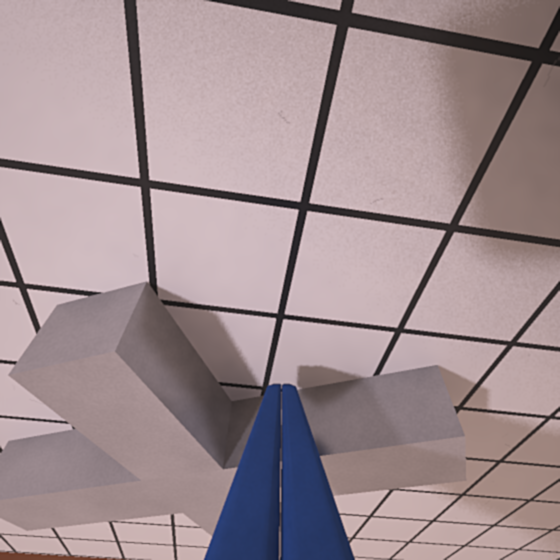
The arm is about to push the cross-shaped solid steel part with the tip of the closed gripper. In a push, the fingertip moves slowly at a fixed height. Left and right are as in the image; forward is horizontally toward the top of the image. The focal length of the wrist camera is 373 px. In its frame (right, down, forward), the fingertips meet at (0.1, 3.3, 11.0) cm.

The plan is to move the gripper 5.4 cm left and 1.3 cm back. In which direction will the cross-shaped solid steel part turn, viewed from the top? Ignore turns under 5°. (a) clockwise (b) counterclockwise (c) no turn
b

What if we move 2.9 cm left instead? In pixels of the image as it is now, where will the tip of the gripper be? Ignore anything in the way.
(182, 391)

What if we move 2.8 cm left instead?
(186, 391)

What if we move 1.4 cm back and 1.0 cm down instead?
(281, 390)

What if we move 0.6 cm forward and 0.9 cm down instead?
(282, 356)
